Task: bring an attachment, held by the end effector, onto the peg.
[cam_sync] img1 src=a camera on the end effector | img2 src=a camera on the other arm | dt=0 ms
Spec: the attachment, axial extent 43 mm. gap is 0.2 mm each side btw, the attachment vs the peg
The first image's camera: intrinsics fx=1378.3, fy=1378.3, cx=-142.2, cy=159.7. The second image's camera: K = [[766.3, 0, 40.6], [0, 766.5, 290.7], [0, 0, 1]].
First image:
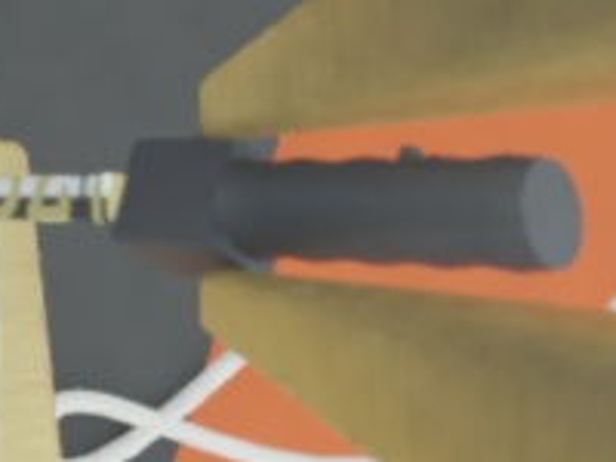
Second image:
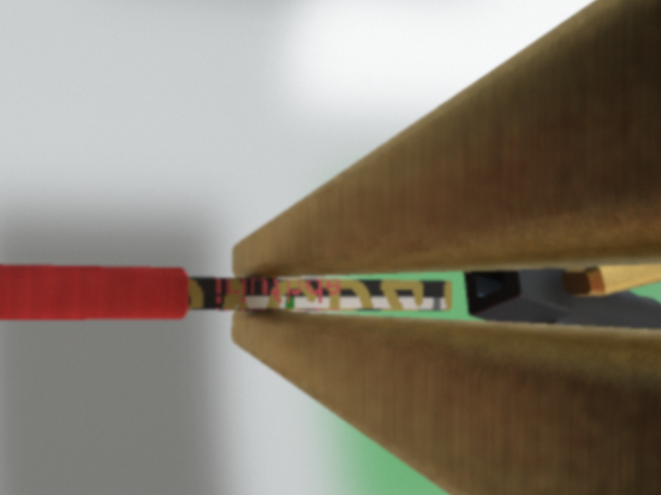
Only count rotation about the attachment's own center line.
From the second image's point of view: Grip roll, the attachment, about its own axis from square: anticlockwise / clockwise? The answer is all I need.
Anticlockwise
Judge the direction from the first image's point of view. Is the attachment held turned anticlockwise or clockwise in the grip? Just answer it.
Clockwise
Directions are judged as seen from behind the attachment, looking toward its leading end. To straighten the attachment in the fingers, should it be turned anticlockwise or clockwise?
Anticlockwise
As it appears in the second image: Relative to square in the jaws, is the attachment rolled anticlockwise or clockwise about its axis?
Anticlockwise
